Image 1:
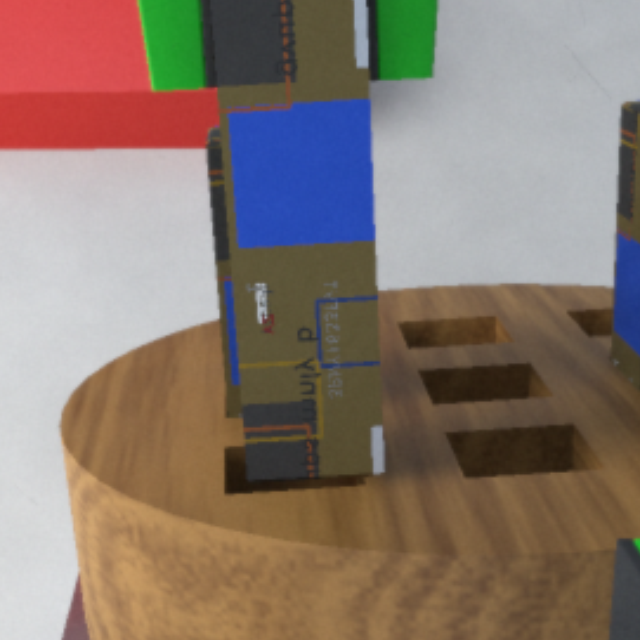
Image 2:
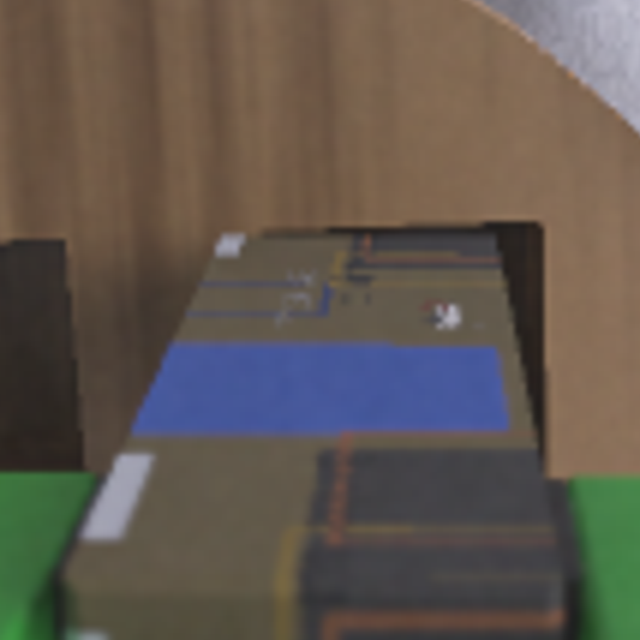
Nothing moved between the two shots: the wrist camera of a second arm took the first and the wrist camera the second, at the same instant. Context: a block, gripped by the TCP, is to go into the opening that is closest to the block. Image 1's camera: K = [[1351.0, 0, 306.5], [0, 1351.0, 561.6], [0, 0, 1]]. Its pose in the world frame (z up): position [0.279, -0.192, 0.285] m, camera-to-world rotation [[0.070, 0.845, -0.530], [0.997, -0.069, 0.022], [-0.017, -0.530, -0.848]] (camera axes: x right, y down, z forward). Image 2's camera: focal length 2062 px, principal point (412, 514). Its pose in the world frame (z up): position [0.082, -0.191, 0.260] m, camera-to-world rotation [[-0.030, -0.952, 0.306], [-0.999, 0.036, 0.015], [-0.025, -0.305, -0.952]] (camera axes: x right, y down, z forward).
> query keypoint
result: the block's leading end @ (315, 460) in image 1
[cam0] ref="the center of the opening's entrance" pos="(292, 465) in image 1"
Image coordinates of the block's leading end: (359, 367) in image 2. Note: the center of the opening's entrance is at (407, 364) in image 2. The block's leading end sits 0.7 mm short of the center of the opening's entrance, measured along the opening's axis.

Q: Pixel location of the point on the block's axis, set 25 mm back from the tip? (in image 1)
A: (306, 311)
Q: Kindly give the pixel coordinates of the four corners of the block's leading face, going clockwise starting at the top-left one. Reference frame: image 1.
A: (256, 445), (373, 439), (379, 475), (252, 482)
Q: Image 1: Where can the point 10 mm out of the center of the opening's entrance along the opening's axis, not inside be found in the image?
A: (288, 408)
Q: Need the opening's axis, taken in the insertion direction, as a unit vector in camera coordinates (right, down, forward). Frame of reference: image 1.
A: [0.05, 0.91, 0.41]
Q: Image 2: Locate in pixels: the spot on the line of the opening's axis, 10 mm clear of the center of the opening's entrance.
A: (406, 389)
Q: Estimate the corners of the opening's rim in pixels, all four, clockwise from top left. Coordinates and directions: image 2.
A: (261, 231), (542, 220), (548, 492), (277, 502)
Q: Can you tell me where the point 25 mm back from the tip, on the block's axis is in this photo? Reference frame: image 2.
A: (351, 455)
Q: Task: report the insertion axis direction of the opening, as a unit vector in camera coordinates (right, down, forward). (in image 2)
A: [0.00, -0.27, 0.96]
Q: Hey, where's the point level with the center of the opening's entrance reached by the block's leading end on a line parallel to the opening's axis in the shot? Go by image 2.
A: (360, 366)
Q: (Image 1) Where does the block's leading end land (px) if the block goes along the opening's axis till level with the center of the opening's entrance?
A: (315, 463)
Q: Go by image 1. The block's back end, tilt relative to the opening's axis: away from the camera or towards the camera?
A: away
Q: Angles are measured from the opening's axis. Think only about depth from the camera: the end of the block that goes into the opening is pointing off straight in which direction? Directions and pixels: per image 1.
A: Toward the camera
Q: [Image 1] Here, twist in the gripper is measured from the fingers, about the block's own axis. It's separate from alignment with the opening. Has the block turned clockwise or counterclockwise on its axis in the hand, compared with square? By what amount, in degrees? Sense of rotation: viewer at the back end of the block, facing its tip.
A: 0°
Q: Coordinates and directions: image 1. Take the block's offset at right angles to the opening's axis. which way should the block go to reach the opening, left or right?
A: left
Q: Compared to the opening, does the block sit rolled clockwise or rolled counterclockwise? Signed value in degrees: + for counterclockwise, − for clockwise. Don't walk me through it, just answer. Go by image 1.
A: -2
